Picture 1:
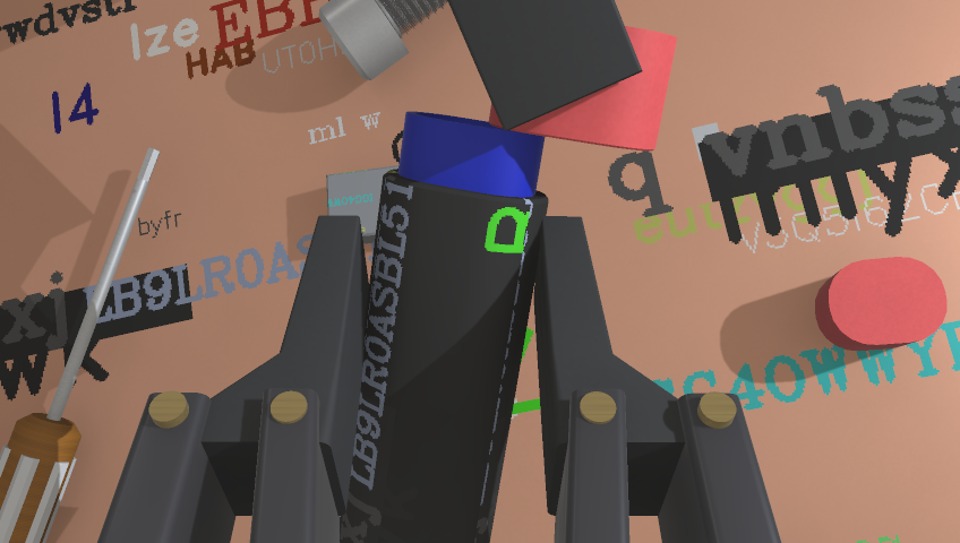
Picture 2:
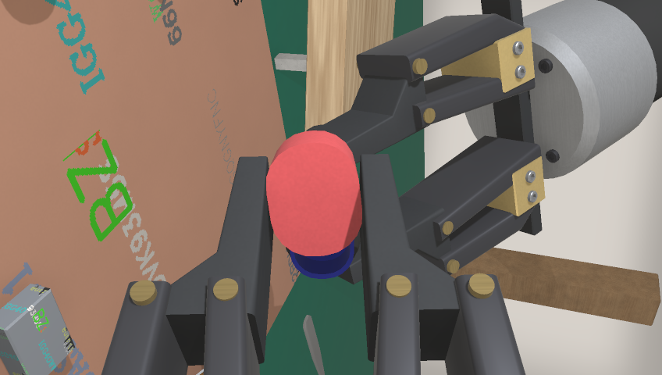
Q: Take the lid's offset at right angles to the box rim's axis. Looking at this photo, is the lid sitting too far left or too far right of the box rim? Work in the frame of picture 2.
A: It's sitting too far left.

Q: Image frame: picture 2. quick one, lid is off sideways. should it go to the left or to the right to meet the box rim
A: to the right

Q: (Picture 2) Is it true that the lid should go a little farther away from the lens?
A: Yes

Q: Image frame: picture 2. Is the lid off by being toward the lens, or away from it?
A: Toward the lens, 15.1 mm.

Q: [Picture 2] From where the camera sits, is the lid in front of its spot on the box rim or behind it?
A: in front

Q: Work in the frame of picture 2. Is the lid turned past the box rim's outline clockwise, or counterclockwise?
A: counterclockwise

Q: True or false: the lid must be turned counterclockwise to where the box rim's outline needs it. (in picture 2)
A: False

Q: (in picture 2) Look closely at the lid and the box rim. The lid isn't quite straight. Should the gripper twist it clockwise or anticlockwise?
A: clockwise

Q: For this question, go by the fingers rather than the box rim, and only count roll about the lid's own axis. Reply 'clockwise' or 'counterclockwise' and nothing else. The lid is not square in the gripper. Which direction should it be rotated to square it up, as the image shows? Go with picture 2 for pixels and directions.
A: clockwise

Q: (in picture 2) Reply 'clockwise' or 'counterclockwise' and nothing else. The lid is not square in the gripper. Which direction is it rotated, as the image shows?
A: counterclockwise

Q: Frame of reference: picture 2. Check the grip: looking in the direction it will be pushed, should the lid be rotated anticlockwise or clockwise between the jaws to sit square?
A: It should be rotated clockwise between the jaws.
